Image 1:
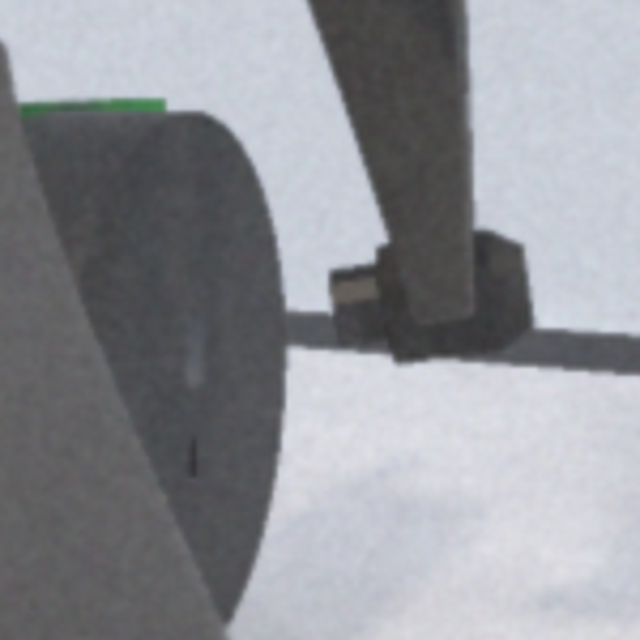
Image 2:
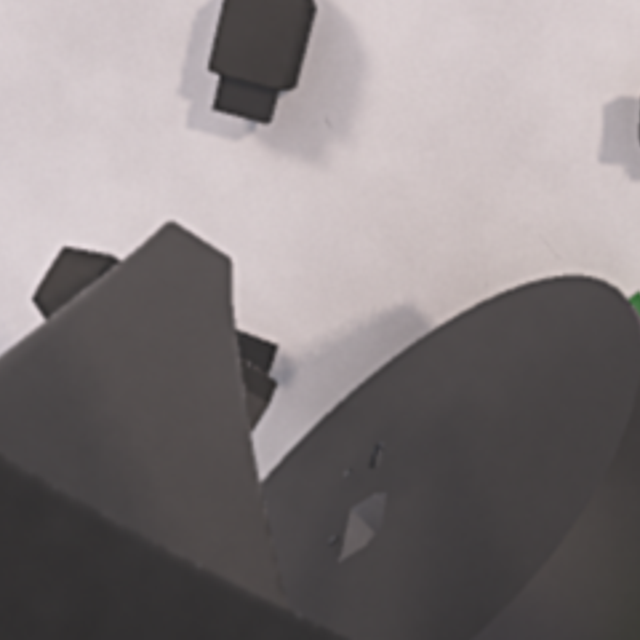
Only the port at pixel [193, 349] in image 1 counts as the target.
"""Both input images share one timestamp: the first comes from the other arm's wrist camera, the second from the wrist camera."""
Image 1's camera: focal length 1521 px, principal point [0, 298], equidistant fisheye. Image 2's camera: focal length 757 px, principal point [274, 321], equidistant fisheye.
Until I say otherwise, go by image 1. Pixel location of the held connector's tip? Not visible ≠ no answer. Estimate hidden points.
[335, 313]
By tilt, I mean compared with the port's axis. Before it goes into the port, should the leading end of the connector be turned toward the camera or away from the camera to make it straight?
away
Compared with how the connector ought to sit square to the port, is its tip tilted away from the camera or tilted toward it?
Toward it
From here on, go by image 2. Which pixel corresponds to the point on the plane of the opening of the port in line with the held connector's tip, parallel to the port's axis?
[392, 536]
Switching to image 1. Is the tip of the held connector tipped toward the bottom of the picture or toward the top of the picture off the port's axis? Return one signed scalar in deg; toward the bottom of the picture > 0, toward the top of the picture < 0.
+11.4
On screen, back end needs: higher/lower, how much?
Lower, 11.4°
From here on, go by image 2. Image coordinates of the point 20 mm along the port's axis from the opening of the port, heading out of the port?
[283, 440]
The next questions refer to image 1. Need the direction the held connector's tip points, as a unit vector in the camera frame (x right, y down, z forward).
[-0.93, 0.15, 0.34]
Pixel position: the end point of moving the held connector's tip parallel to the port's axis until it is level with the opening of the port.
[178, 305]
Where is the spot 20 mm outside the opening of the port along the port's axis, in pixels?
[295, 355]
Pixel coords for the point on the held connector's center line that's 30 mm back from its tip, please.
[505, 287]
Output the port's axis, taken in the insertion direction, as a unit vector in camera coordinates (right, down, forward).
[-0.87, -0.04, 0.49]
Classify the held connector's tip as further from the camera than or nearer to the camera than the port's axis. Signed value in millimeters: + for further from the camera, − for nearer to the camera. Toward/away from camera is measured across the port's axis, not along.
-8.3
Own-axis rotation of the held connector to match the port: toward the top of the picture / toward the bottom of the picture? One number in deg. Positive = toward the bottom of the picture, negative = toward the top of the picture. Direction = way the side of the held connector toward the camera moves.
-29.2
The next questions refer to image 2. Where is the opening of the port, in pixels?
[364, 521]
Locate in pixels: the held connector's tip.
[258, 400]
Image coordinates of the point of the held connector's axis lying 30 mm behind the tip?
[75, 288]
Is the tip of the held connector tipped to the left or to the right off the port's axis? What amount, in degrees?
right, 14.2°
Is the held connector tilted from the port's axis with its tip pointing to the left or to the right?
right
